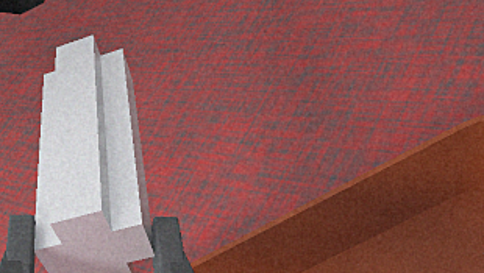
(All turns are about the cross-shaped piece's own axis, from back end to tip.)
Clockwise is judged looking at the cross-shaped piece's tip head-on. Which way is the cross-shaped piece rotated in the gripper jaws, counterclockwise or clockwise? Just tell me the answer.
clockwise

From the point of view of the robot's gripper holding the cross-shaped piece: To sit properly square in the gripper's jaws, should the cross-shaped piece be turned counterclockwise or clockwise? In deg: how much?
clockwise, 21.6 degrees

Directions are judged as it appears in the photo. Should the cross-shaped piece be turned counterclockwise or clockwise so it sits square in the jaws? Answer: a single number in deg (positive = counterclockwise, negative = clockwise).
-21.6

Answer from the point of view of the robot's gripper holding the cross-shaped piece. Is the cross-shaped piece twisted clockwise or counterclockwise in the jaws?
counterclockwise
